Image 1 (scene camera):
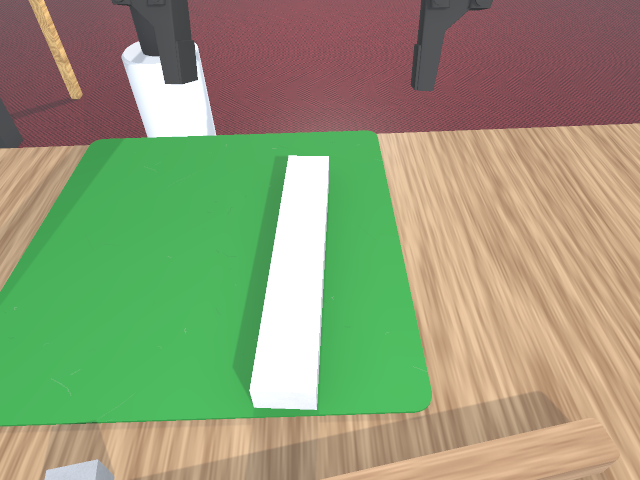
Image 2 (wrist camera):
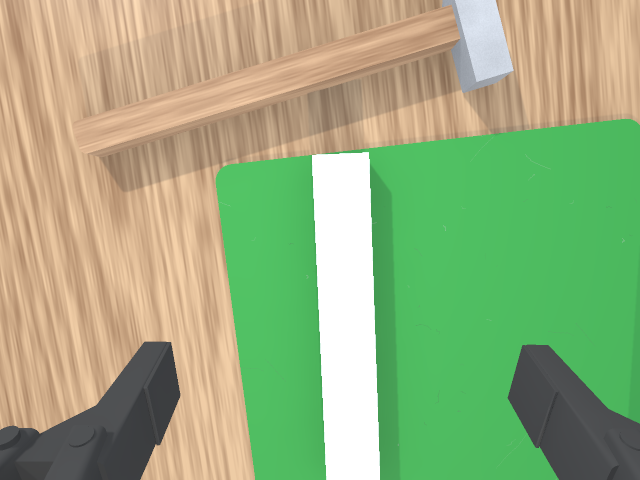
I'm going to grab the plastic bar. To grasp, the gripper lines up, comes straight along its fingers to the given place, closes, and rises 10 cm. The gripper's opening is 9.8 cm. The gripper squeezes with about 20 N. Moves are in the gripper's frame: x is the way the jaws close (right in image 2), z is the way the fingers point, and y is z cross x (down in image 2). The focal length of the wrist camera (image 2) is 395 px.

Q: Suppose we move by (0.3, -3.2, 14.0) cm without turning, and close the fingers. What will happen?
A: The fingers miss it, and close on air.

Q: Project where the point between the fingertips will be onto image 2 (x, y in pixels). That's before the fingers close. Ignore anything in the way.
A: (338, 154)

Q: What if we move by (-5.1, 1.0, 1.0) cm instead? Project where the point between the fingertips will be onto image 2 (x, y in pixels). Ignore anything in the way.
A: (184, 371)

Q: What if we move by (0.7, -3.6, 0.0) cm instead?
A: (378, 259)

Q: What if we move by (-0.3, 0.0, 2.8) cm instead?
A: (333, 314)

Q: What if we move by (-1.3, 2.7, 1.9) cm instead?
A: (303, 391)
